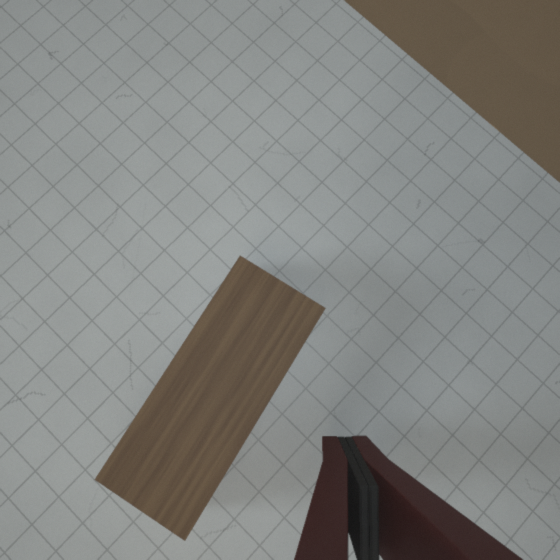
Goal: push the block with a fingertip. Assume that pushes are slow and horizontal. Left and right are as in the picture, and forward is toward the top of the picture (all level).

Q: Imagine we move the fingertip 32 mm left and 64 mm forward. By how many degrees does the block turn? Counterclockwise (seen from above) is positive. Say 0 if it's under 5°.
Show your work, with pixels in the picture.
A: The push goes from (344, 467) to (248, 275).
In the picture, it goes mostly up.
The center of mass is at (219, 386).
The push's line passes right of the center of mass.
Pushing up, right of the center of mass, turns it counterclockwise.
Answer: 38
